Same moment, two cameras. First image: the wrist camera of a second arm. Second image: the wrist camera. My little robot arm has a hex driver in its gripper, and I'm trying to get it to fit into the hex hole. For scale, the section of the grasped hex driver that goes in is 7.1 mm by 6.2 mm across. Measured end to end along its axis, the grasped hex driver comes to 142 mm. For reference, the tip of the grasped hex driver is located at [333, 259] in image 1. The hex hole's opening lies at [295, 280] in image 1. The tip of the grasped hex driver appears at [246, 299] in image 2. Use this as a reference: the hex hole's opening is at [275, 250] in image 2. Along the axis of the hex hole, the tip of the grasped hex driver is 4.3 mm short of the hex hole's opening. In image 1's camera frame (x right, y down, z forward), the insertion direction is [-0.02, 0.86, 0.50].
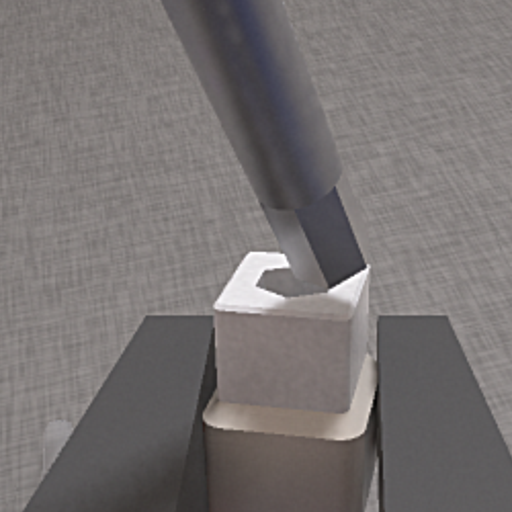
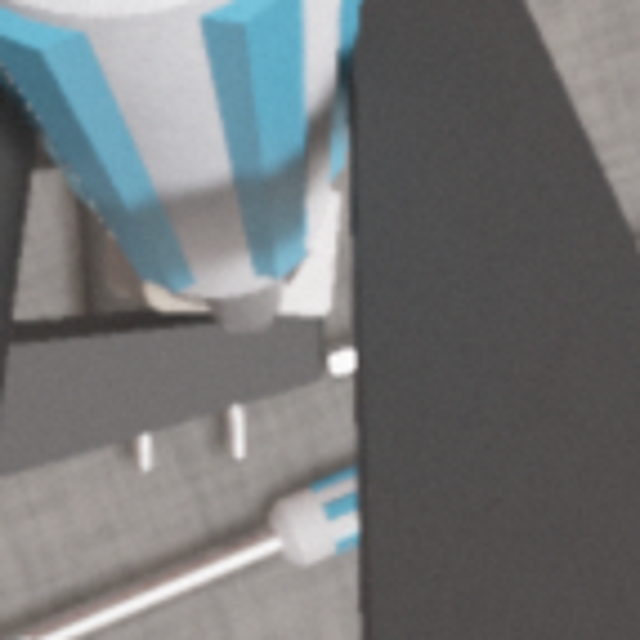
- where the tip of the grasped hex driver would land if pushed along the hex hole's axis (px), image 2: [226, 293]

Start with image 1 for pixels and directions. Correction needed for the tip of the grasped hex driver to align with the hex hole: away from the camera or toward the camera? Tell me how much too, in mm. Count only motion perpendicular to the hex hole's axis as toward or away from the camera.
5.4 mm away
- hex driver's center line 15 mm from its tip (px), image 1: [276, 125]
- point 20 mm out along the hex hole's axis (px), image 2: [378, 278]
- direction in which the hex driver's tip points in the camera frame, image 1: [0.26, 0.53, 0.80]
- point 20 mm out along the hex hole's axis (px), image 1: [294, 51]

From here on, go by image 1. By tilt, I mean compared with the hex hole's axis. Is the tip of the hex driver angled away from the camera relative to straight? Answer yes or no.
yes

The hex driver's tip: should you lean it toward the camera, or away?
toward
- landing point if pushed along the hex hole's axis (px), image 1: [333, 306]

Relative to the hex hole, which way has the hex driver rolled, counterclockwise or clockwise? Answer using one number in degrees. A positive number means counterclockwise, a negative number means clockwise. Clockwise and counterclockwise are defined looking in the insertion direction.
2
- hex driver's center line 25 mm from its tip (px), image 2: [237, 266]

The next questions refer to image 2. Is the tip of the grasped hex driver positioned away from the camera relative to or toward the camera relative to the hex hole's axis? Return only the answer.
toward

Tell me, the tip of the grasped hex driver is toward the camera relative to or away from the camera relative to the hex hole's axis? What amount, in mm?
3.7 mm toward

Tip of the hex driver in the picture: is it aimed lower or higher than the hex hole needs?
lower
